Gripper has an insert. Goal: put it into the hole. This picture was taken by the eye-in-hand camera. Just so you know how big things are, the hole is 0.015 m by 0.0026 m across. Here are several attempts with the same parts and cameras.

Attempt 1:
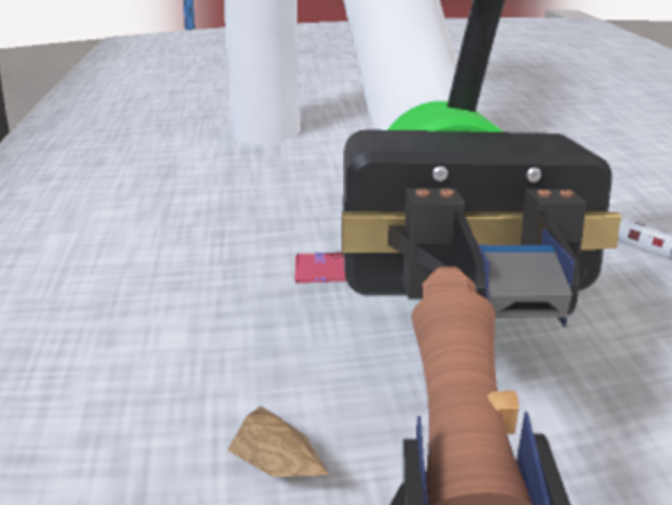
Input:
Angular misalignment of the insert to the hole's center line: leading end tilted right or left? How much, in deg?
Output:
right, 1.0°
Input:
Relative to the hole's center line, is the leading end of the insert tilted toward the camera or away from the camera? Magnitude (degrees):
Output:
away, 0.4°
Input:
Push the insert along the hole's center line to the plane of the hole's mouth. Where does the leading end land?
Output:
x=447, y=267

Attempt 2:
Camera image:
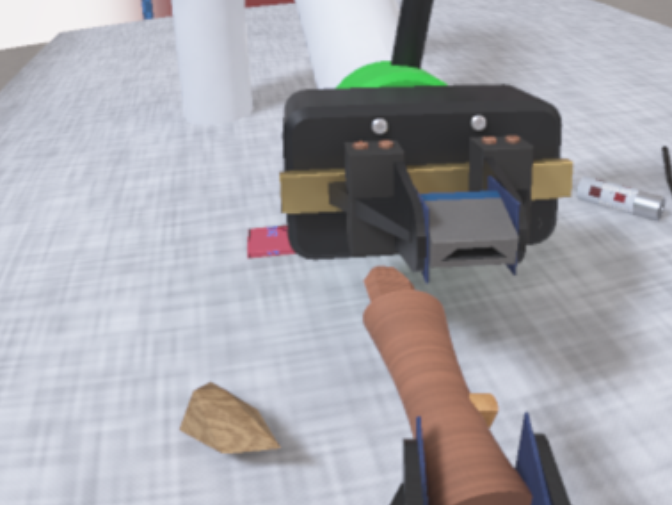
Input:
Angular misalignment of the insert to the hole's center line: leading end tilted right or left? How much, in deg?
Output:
left, 8.0°
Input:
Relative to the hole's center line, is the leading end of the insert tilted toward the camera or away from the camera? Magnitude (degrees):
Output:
toward, 2.0°
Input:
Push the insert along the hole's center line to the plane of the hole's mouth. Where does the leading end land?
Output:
x=384, y=266
